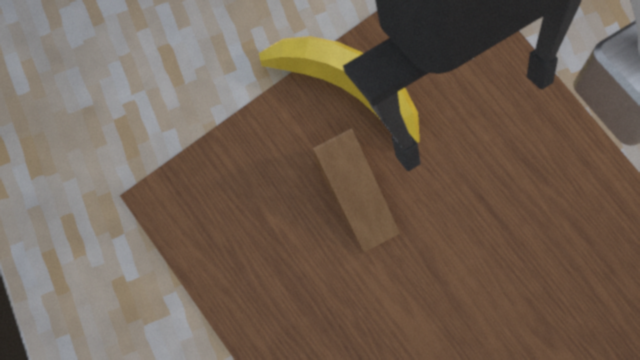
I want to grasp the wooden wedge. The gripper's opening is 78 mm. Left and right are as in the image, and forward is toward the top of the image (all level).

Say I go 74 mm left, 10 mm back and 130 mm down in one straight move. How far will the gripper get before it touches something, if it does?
All the way
